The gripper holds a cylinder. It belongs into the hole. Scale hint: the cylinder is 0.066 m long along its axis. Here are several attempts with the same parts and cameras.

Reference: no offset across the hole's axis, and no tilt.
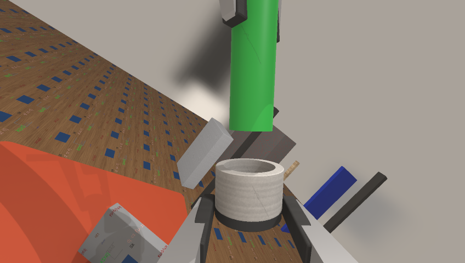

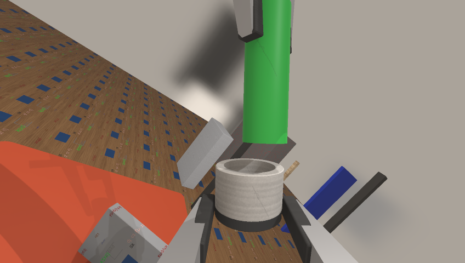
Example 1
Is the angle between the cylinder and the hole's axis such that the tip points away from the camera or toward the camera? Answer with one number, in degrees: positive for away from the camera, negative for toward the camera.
-4
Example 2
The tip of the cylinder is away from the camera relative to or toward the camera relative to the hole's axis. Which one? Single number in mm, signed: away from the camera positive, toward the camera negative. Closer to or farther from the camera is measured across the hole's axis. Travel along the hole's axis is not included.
-2
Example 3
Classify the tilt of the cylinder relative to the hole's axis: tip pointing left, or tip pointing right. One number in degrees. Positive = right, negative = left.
1

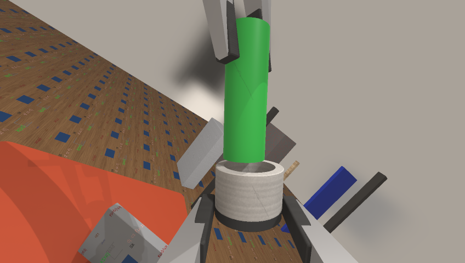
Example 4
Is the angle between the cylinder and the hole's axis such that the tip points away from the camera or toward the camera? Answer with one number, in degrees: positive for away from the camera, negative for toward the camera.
0
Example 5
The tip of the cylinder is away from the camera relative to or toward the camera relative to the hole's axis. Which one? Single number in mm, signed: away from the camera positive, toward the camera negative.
3
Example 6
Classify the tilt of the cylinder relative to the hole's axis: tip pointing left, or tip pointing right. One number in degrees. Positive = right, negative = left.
0

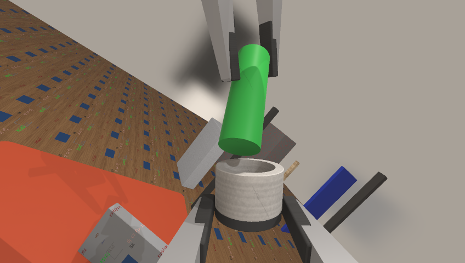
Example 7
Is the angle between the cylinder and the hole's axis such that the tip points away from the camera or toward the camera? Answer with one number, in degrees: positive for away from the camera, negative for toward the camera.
-32
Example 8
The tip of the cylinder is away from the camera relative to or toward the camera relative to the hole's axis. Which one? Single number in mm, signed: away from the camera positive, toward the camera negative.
-1
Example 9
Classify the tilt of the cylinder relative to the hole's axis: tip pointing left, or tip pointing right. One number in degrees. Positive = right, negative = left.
-6

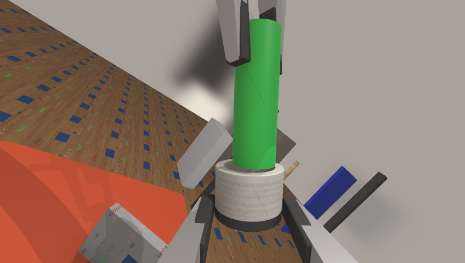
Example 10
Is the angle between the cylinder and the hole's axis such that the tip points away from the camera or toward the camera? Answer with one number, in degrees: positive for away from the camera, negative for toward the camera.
0
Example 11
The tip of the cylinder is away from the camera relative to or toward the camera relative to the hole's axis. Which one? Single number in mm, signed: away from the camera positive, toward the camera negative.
0
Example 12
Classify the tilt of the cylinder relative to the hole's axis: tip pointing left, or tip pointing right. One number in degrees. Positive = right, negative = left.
0

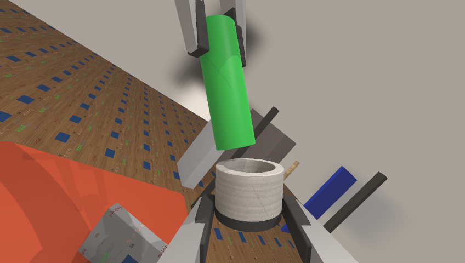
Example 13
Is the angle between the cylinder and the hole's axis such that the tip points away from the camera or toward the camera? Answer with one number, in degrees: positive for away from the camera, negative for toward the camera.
-3
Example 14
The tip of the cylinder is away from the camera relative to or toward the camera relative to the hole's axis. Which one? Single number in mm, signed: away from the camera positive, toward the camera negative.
7
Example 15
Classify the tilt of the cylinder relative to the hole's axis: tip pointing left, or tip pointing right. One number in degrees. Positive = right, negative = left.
12

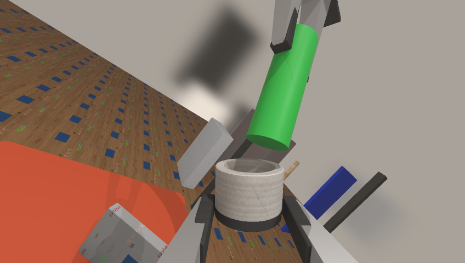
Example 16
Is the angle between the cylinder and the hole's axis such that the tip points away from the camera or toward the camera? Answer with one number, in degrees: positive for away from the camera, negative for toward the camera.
-21
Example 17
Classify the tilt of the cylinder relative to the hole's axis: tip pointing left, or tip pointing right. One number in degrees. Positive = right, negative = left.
-15

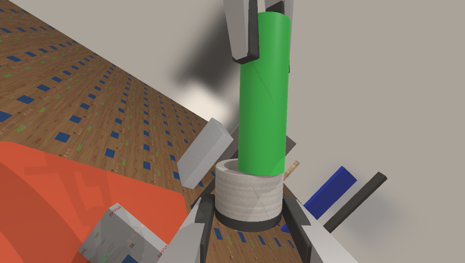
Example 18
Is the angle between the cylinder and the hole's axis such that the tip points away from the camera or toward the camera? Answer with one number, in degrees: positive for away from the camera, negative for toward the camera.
-1
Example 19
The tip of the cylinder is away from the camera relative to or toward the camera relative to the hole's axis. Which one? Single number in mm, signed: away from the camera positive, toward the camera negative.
-7
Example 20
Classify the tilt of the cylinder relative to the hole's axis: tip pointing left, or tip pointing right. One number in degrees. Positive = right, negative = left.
0
